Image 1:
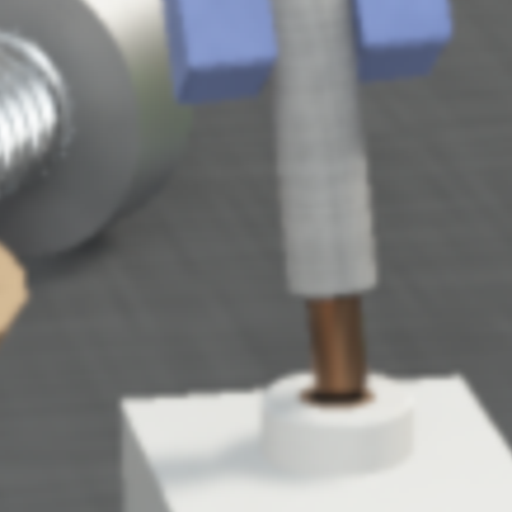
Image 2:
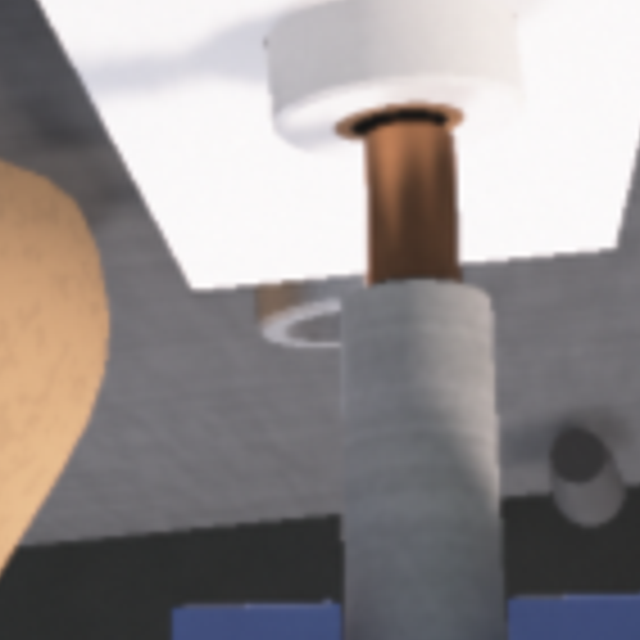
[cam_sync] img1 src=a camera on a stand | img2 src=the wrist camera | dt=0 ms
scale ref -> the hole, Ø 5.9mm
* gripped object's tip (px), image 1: (342, 392)
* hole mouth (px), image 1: (336, 396)
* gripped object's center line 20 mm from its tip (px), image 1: (324, 195)
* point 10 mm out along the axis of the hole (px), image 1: (336, 300)
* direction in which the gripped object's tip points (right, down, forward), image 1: [0.11, 0.97, 0.20]
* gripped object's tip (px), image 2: (409, 128)
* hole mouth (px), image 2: (399, 123)
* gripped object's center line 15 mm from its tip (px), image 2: (417, 371)
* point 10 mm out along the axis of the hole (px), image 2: (416, 287)
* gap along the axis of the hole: 0.4 mm
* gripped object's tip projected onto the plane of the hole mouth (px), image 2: (408, 122)
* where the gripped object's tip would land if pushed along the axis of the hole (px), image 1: (342, 396)
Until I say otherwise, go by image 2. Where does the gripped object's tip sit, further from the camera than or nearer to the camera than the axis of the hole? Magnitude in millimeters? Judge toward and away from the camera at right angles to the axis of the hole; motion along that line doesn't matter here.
0.0 mm
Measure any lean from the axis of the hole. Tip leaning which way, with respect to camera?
Away from the camera.
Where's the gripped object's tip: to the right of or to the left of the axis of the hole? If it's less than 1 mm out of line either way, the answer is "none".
none
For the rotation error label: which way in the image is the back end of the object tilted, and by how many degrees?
Left, 4°
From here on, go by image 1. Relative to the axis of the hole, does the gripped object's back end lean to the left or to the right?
left
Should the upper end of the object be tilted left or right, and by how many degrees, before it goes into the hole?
Right, 5 degrees
